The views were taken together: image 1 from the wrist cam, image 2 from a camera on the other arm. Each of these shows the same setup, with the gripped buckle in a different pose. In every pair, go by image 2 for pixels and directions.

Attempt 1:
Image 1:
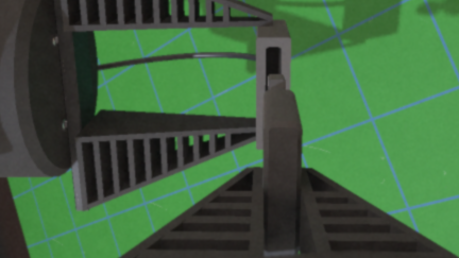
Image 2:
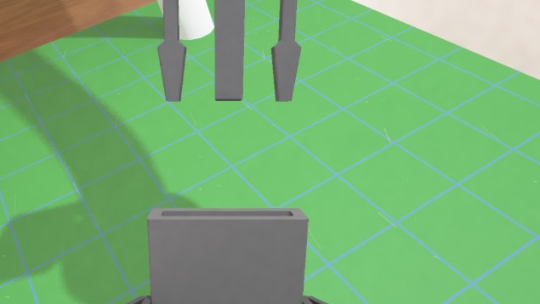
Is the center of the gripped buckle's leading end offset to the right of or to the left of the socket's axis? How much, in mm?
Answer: 0.0 mm
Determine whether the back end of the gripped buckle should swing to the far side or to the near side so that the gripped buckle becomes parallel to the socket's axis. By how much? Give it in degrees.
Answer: 0.0°
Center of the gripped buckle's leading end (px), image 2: [228, 101]
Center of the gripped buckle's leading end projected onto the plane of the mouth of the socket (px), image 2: [227, 213]
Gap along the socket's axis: 29.0 mm

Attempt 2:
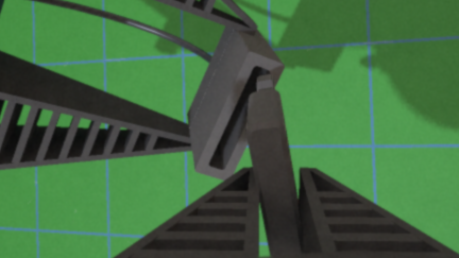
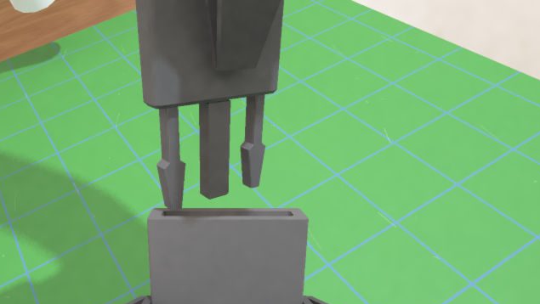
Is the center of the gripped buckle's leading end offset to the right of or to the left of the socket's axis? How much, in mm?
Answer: Left, 3.6 mm
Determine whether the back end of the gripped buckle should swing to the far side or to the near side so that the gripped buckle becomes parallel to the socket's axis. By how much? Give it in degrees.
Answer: Far side, 12.2°
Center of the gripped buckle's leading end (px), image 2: [214, 195]
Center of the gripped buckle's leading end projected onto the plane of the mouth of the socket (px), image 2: [214, 205]
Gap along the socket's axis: 3.0 mm

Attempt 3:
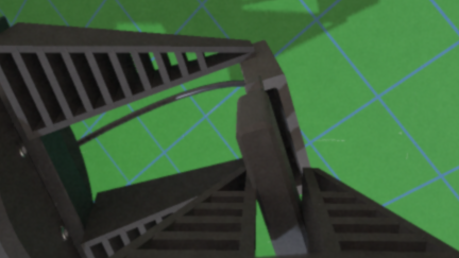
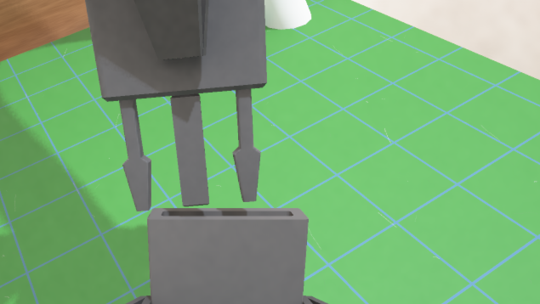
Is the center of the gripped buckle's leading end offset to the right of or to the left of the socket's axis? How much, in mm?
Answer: Left, 8.2 mm
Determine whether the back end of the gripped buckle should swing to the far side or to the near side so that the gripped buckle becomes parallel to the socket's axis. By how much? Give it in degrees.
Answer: Far side, 4.3°
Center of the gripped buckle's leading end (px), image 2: [196, 203]
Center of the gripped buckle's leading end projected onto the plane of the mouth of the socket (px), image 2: [196, 216]
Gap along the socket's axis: 3.4 mm
